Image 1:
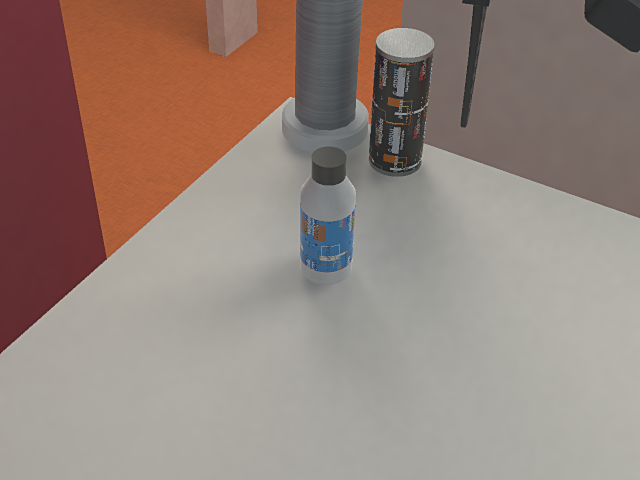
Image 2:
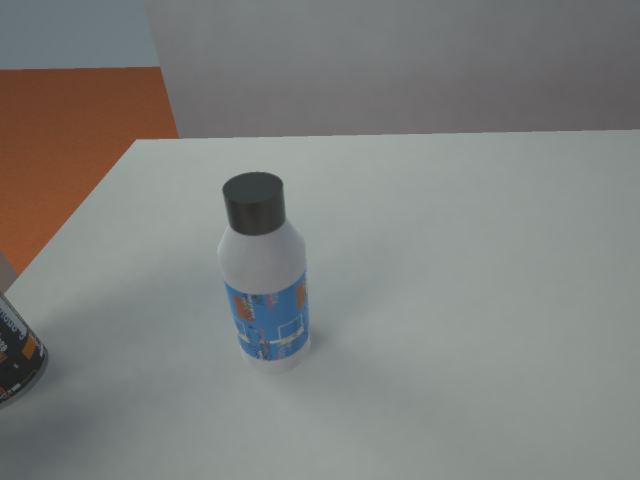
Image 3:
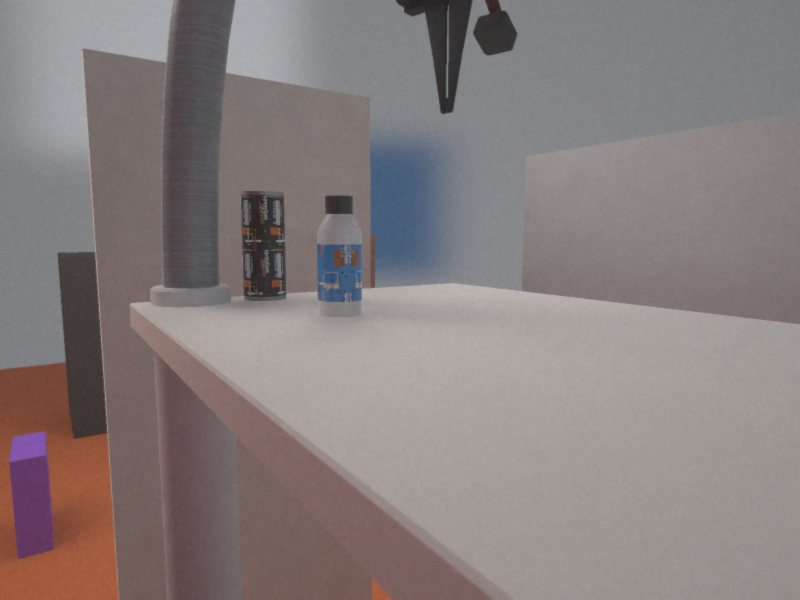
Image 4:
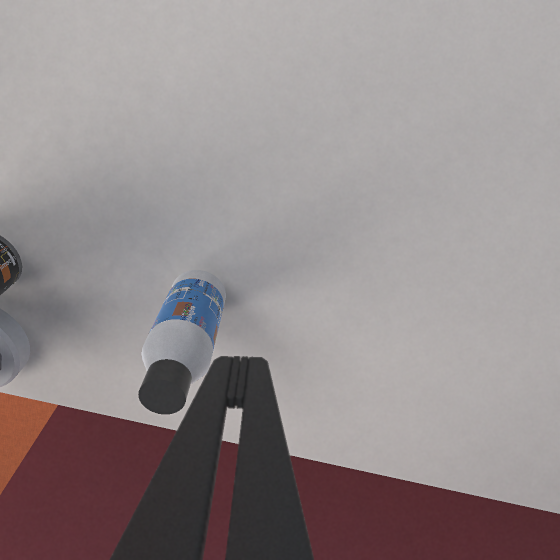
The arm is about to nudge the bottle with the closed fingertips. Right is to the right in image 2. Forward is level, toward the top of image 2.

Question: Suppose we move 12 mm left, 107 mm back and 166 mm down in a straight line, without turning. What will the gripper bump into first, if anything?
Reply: The bottle
